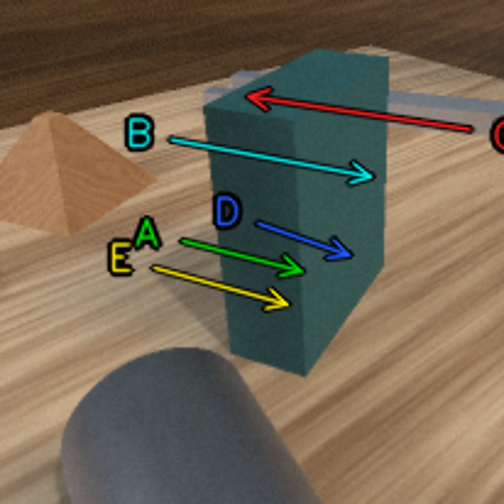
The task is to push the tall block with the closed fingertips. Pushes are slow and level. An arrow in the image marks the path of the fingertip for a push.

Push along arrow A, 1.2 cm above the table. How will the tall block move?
It slides along with almost no turn.
